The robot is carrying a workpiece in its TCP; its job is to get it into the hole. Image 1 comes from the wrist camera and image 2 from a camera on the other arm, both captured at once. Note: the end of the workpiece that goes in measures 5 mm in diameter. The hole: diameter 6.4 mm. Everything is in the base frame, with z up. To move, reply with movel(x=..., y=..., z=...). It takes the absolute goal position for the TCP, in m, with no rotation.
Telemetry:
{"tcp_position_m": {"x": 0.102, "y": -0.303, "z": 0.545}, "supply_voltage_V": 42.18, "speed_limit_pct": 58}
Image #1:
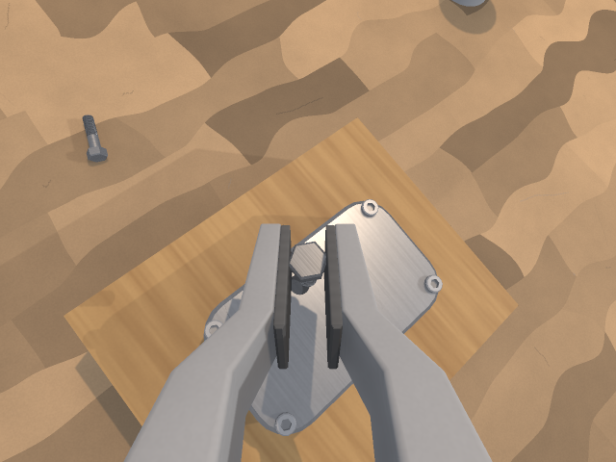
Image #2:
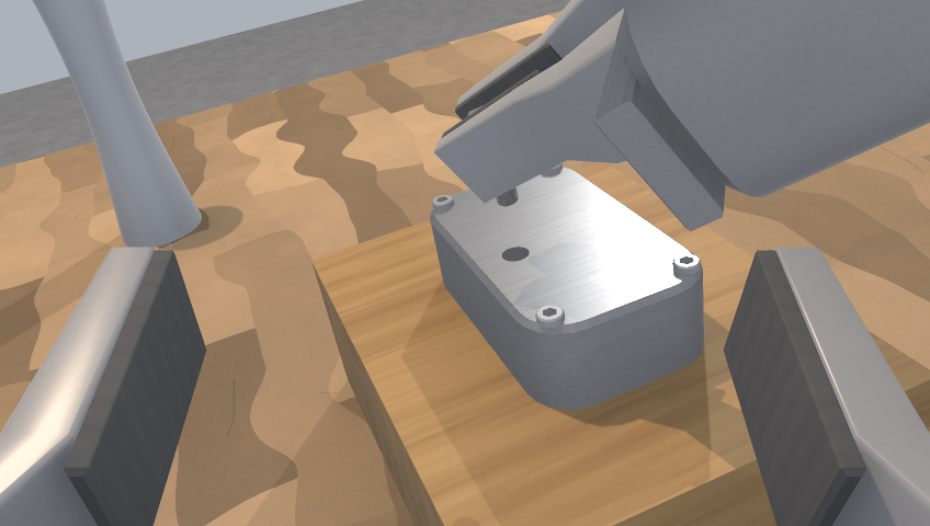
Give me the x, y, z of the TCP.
{"x": 0.102, "y": -0.303, "z": 0.545}
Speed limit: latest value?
58%
